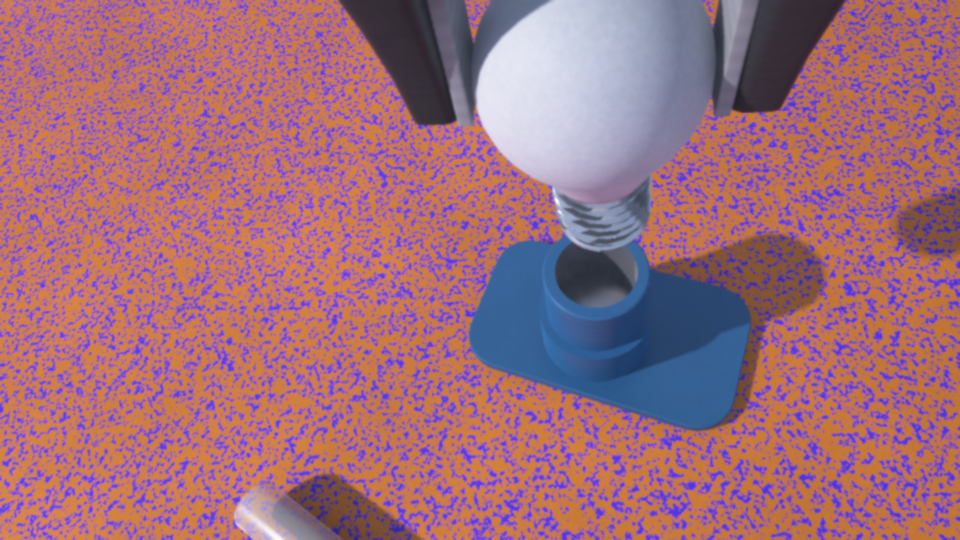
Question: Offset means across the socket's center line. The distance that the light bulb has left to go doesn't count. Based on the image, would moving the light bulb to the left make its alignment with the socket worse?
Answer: No
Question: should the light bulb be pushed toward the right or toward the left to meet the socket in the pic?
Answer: toward the left
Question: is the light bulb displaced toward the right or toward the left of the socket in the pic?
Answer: toward the right
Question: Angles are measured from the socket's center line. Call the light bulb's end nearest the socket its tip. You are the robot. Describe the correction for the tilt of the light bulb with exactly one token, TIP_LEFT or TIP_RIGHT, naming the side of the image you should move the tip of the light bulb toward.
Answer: TIP_LEFT
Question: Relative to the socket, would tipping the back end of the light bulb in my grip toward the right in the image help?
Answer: Yes
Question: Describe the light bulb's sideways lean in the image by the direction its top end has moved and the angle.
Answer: Left, 4°
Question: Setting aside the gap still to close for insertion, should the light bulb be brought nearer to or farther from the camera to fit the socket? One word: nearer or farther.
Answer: farther
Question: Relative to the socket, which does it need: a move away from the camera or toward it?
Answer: away
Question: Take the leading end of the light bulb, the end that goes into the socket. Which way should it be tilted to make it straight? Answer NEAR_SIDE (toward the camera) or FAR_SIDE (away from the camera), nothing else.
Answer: NEAR_SIDE
